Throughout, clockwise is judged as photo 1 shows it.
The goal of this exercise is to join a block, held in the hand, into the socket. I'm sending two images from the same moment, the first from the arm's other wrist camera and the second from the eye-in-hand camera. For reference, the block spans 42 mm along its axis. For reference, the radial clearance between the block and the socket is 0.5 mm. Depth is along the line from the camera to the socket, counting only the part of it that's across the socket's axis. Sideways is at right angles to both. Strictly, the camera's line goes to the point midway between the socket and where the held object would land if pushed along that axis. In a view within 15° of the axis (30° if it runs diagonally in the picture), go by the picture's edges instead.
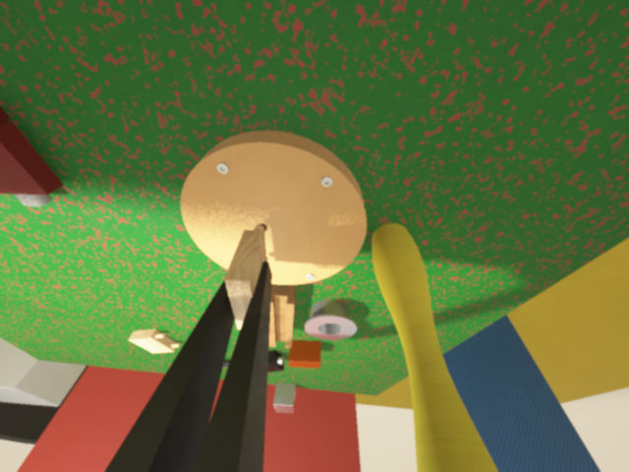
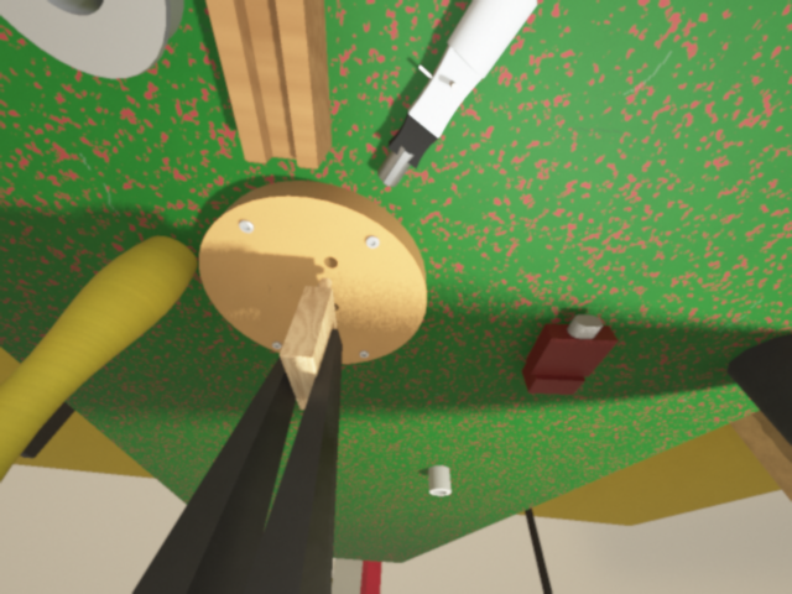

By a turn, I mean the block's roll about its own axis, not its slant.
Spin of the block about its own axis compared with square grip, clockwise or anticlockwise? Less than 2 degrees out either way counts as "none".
Clockwise
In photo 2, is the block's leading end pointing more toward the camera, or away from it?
Away
